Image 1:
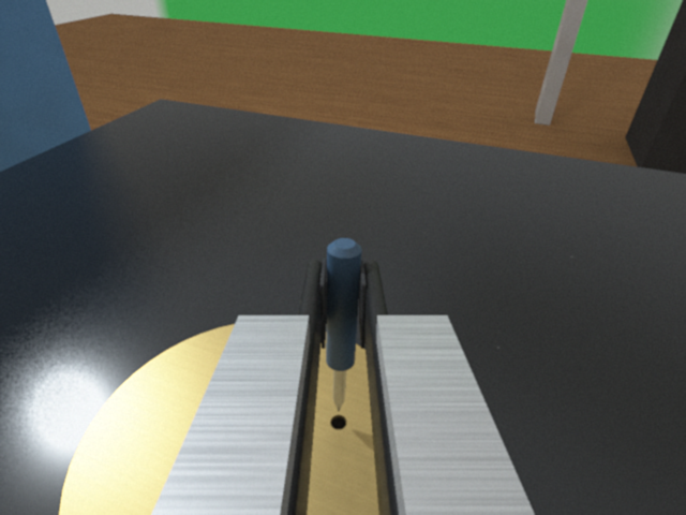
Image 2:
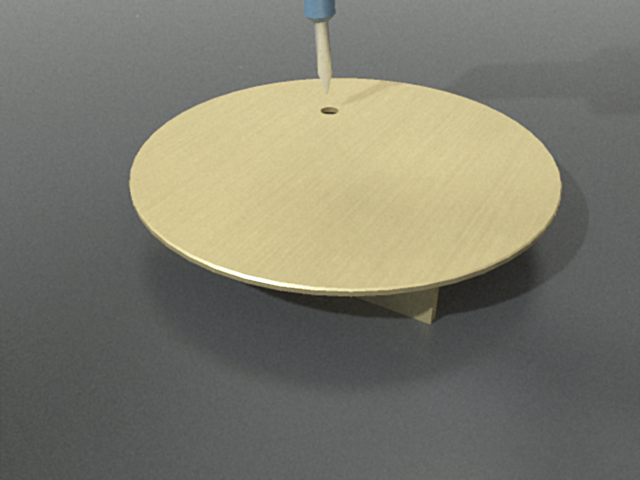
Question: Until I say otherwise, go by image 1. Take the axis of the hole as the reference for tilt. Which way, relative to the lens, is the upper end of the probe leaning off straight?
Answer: Away from the lens

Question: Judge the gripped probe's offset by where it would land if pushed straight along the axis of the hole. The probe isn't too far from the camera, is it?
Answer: Yes, it is.

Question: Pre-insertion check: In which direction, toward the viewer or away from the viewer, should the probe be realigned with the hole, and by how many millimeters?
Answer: Toward the viewer, 1 mm
